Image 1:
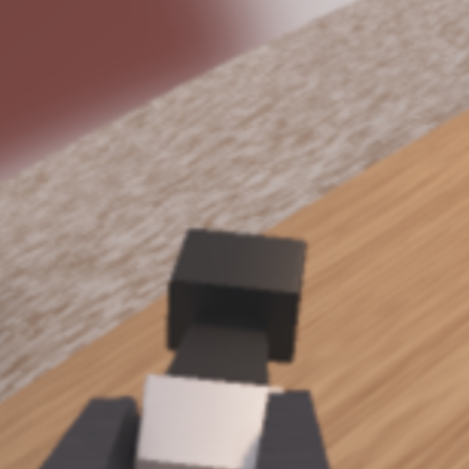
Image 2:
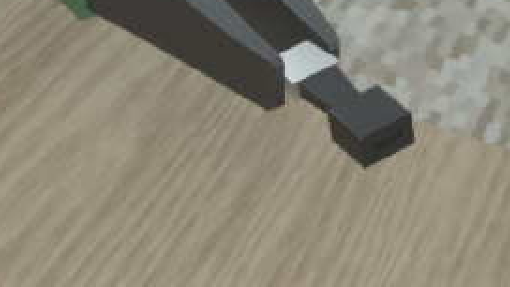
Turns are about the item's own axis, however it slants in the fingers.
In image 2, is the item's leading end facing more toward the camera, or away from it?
toward
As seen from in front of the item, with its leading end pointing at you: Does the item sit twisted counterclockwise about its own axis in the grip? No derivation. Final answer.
yes
